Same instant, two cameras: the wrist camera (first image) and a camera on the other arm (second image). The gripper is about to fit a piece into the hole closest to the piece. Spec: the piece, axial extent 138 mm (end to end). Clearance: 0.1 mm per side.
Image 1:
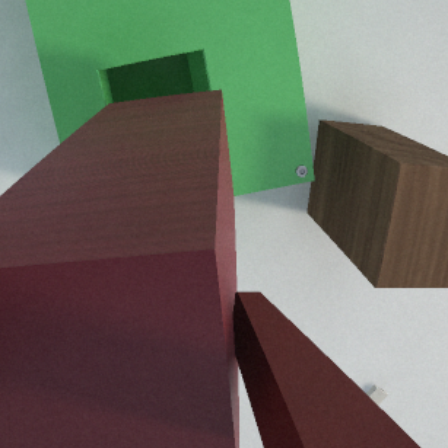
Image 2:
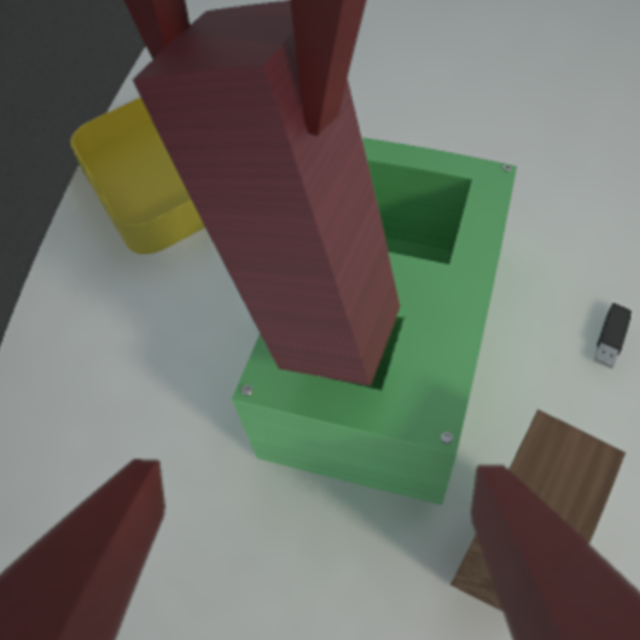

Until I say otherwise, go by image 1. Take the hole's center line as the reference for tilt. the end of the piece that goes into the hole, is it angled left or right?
right
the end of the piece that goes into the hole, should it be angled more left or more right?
left
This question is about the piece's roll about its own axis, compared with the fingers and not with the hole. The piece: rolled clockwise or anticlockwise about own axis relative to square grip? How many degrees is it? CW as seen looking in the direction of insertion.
anticlockwise, 11 degrees
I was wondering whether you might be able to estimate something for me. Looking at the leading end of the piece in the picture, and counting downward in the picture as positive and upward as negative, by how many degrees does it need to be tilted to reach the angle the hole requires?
+2°
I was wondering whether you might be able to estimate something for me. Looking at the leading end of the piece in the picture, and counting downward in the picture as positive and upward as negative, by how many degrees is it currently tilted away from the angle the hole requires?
-2°
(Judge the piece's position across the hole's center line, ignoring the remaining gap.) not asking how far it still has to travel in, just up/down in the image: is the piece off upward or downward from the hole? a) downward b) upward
a
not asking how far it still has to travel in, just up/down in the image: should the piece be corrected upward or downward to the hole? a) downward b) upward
b
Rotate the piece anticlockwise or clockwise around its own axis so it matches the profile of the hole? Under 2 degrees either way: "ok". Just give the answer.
anticlockwise
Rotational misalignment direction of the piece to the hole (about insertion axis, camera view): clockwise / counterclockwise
clockwise
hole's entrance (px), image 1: (161, 110)
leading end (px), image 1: (172, 150)
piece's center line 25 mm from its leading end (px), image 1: (165, 169)
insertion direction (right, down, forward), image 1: [-0.07, -0.40, 0.91]
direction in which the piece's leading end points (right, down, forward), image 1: [0.11, -0.43, 0.90]
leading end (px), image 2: (340, 337)
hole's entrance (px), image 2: (349, 342)
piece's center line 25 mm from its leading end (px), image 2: (325, 298)
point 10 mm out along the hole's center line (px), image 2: (348, 329)
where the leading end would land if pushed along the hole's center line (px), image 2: (342, 364)
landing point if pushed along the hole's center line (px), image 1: (167, 139)
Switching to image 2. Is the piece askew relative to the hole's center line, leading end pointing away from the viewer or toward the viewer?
toward
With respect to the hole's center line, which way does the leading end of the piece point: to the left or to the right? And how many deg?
right, 9 degrees
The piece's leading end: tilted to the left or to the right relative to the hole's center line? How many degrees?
right, 9 degrees
